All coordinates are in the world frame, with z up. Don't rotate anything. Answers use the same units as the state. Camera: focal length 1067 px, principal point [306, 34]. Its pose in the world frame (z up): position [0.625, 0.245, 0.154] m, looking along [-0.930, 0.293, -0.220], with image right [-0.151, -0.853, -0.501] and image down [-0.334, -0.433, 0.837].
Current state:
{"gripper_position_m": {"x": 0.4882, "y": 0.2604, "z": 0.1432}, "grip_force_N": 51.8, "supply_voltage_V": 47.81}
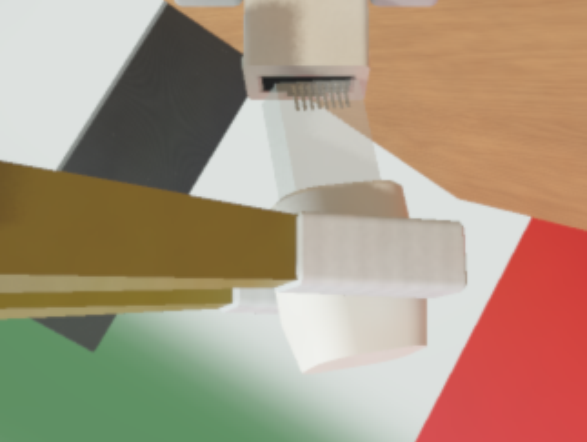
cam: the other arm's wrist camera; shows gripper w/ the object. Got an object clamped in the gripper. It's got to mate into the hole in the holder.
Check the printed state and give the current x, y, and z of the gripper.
{"x": 0.4882, "y": 0.2604, "z": 0.1432}
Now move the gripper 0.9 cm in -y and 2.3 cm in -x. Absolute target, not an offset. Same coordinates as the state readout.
{"x": 0.4652, "y": 0.2514, "z": 0.1432}
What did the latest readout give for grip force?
51.8 N
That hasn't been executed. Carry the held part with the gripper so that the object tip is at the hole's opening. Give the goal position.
{"x": 0.4866, "y": 0.2617, "z": 0.1424}
